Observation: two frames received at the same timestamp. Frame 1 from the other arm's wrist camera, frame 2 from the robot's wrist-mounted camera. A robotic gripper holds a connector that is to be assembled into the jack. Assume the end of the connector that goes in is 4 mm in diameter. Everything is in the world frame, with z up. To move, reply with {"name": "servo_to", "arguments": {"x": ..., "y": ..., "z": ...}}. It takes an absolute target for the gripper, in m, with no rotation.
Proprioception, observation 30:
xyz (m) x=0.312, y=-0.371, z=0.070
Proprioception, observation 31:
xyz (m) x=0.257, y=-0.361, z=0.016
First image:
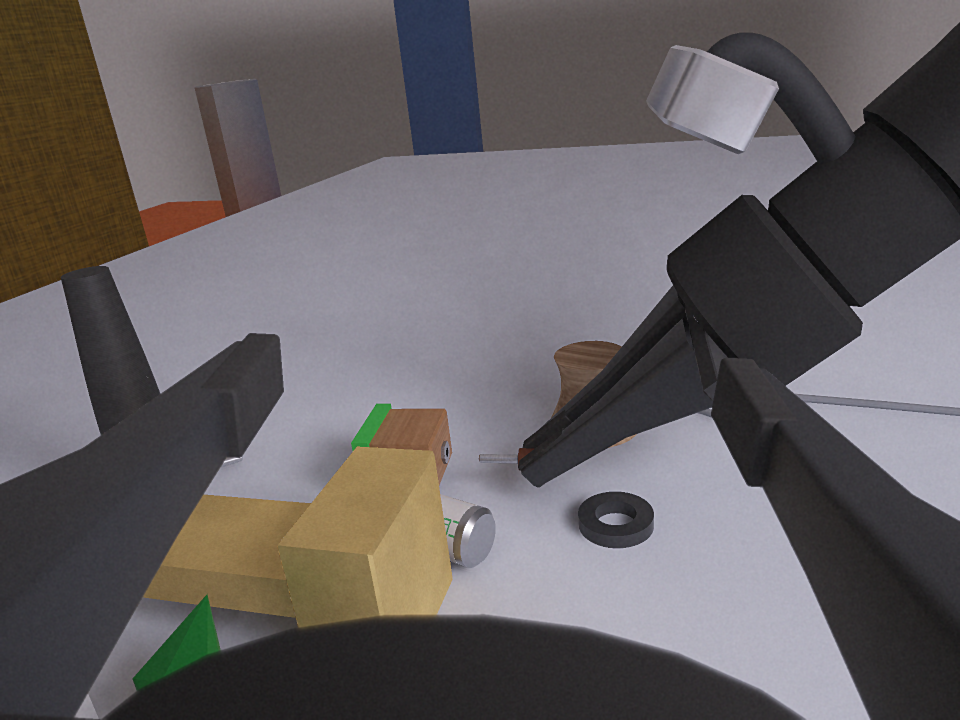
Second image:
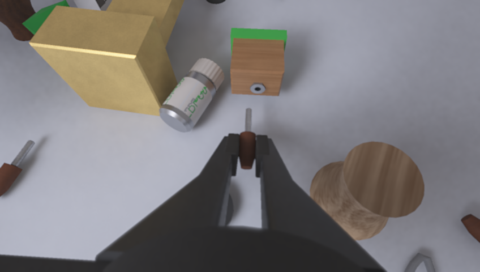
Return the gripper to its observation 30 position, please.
{"name": "servo_to", "arguments": {"x": 0.312, "y": -0.371, "z": 0.070}}
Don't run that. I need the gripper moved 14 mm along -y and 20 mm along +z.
{"name": "servo_to", "arguments": {"x": 0.257, "y": -0.375, "z": 0.036}}
